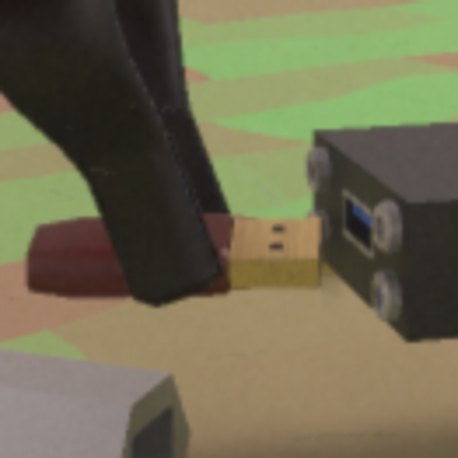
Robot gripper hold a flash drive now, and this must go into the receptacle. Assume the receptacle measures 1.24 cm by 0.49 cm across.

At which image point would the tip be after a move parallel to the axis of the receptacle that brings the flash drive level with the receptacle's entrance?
(374, 247)
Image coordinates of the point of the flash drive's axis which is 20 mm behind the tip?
(170, 255)
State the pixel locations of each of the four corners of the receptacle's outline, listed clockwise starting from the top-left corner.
(344, 194), (372, 218), (372, 253), (344, 228)
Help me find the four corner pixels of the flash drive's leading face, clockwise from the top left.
(322, 216), (323, 246), (321, 288), (320, 257)
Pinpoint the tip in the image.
(321, 251)
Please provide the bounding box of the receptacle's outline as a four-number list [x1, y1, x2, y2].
[344, 194, 372, 253]
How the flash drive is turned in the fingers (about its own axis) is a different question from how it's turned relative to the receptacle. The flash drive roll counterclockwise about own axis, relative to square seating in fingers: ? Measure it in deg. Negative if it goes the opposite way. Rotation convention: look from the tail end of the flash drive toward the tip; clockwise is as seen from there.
-10
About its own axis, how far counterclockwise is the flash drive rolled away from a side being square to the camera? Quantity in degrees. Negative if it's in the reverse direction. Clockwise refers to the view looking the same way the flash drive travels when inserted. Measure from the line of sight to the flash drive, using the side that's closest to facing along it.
-27
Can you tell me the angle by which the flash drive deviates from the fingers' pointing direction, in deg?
72
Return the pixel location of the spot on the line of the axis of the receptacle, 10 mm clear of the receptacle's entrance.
(287, 228)
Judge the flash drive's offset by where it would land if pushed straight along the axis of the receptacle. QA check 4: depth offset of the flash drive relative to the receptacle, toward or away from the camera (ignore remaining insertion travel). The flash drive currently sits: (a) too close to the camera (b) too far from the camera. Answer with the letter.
a
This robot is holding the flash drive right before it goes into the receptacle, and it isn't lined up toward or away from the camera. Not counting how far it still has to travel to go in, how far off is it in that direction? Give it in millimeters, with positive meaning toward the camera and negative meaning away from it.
+6.5 mm
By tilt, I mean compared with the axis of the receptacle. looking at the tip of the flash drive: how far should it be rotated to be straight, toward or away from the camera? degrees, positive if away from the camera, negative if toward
+19°
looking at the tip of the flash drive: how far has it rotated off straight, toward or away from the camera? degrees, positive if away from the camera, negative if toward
-19°
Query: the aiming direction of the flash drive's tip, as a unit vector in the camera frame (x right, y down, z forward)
[1.00, -0.03, -0.06]
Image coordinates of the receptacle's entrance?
(358, 223)
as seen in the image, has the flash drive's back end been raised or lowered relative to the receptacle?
it's been raised.
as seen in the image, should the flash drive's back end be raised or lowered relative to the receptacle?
it should be lowered.
